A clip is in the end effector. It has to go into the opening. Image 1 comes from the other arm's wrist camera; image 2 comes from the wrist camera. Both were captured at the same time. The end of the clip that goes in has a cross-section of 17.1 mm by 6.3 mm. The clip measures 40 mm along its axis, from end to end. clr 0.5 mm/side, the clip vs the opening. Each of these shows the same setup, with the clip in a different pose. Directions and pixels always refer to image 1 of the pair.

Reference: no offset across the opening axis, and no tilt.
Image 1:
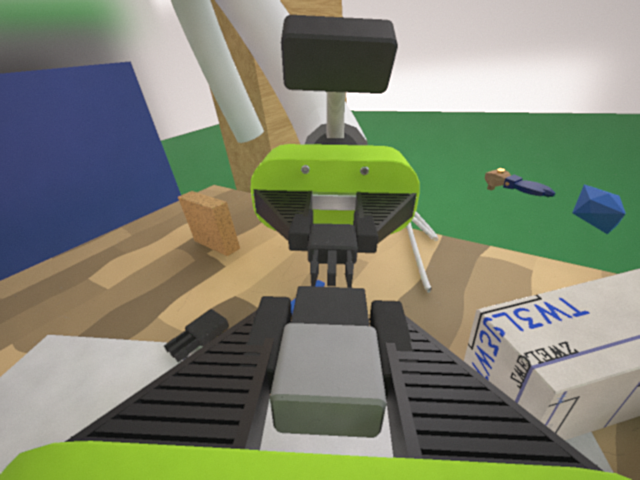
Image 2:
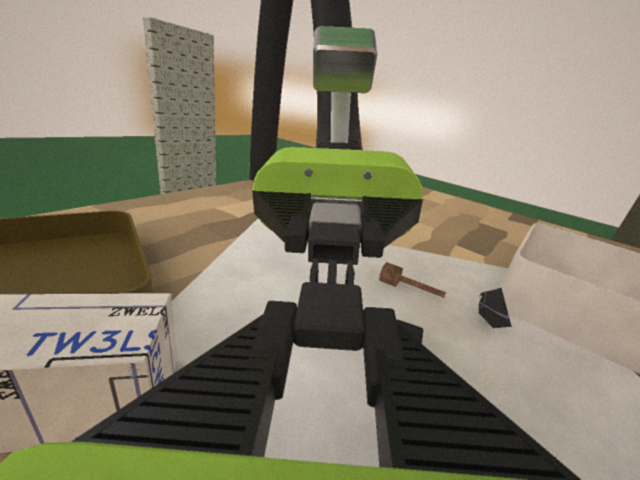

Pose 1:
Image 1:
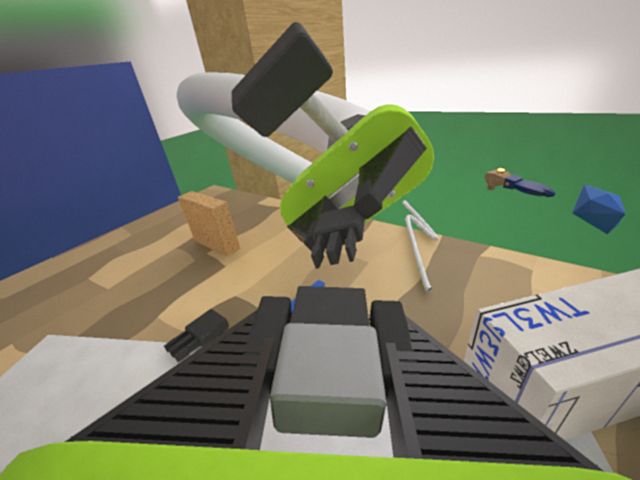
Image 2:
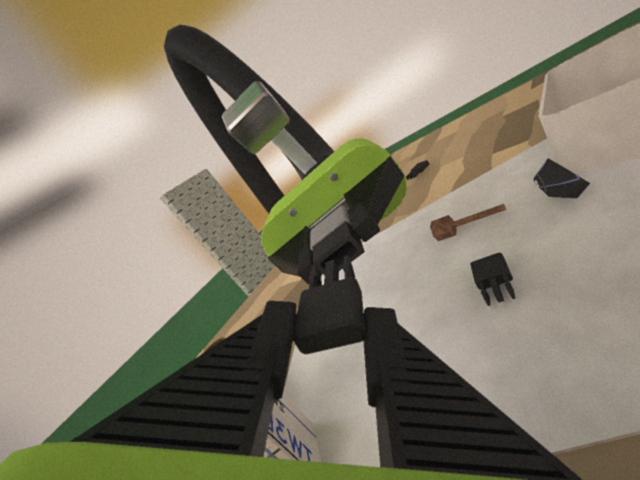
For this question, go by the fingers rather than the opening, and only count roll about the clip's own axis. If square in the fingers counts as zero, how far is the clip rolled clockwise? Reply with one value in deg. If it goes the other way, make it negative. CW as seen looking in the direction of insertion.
-23.3
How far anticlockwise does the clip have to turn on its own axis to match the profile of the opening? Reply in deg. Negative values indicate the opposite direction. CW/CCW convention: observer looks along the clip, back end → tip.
+19.3
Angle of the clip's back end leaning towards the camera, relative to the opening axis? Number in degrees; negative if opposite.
-0.4
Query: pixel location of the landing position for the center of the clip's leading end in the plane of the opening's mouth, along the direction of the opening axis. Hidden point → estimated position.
(331, 286)

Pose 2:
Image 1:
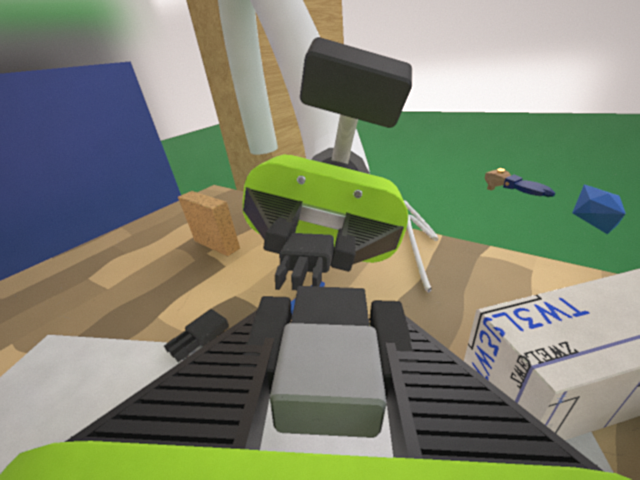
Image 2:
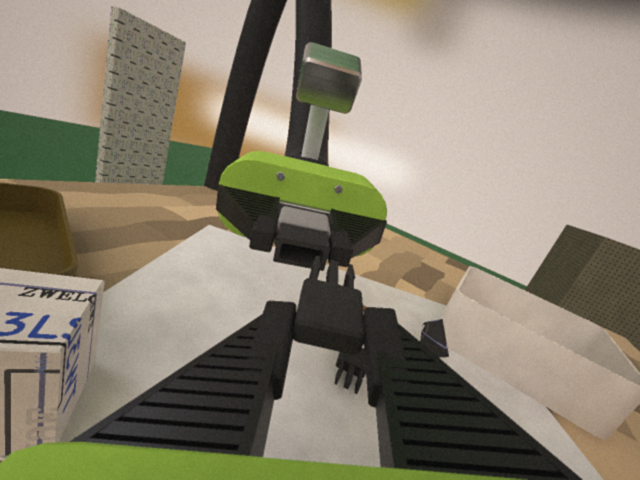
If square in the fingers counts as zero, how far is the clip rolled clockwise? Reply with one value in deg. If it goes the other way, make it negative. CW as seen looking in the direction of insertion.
+12.2
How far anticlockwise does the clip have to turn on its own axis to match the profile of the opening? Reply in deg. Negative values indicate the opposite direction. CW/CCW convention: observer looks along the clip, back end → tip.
+0.8
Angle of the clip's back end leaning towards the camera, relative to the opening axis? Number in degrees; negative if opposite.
-6.1
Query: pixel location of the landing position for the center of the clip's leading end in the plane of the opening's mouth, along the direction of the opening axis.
(293, 297)

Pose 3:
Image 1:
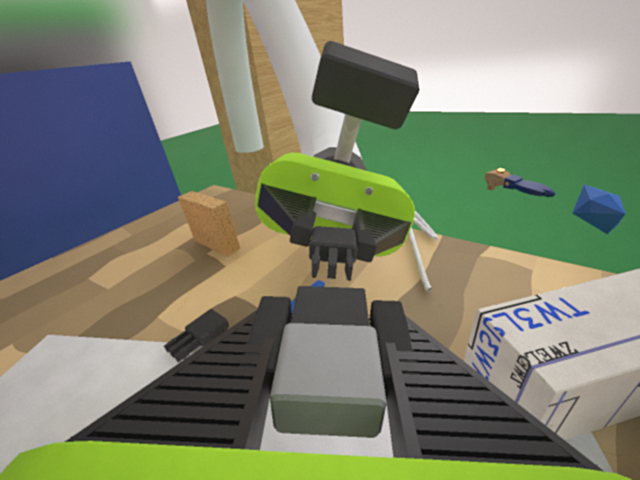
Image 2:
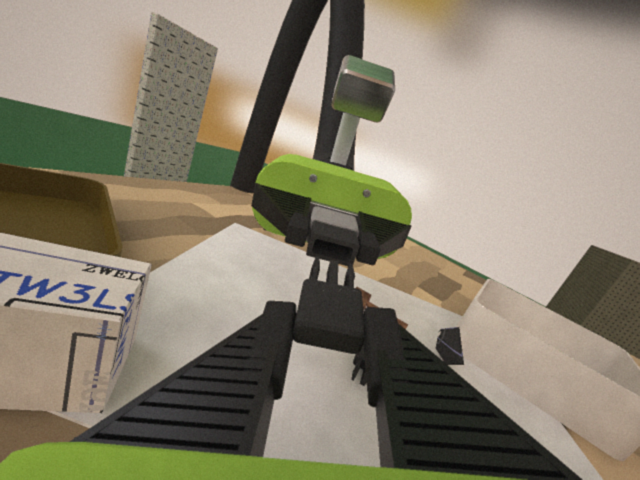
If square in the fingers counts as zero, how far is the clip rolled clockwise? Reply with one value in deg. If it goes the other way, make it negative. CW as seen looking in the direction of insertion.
+10.3
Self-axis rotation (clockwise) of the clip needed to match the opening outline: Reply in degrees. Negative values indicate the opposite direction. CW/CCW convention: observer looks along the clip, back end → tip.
+2.9
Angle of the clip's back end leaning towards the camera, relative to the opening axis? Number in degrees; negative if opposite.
-6.9
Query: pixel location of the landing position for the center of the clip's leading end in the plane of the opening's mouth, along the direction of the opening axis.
(331, 300)

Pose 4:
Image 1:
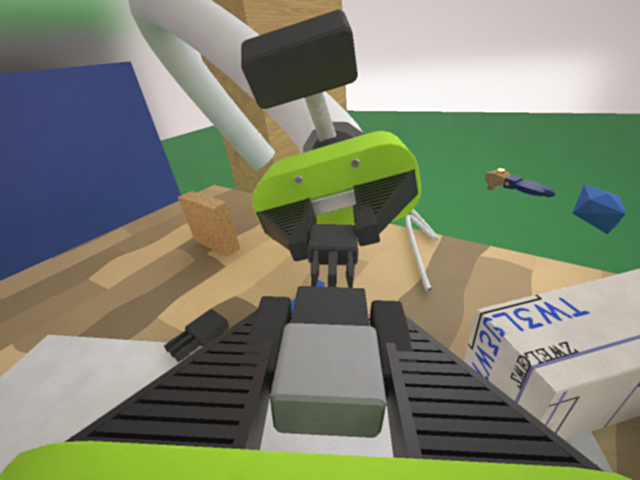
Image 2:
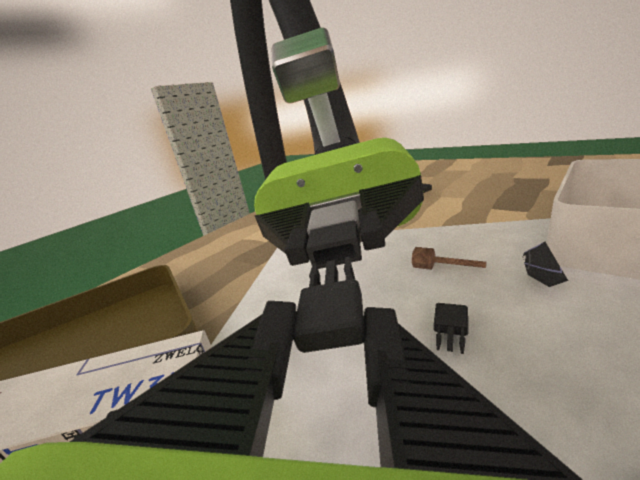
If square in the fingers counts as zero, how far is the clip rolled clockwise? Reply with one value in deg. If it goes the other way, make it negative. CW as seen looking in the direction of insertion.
-17.3
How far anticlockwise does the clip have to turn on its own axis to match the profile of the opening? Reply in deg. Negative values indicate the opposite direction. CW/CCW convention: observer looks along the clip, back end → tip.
0.0
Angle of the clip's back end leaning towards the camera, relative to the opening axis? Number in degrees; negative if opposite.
0.0
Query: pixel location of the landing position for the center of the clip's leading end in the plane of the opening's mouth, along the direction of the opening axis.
(331, 299)

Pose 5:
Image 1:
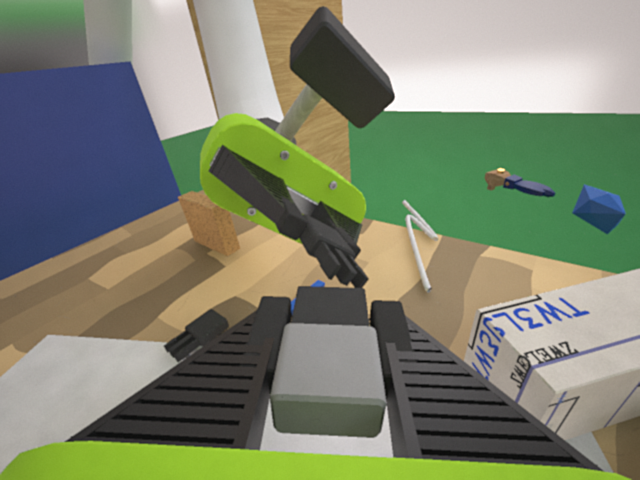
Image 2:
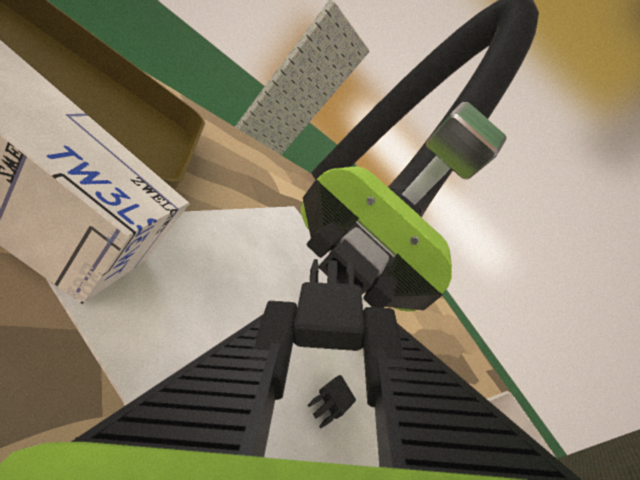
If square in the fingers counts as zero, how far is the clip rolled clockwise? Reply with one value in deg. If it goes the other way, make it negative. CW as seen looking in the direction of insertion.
0.0
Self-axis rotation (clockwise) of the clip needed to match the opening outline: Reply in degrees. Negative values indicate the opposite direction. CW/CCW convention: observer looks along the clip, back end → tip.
+34.7
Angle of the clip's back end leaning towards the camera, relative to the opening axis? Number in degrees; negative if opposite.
+1.3
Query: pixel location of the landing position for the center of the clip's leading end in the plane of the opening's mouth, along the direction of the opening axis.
(349, 293)
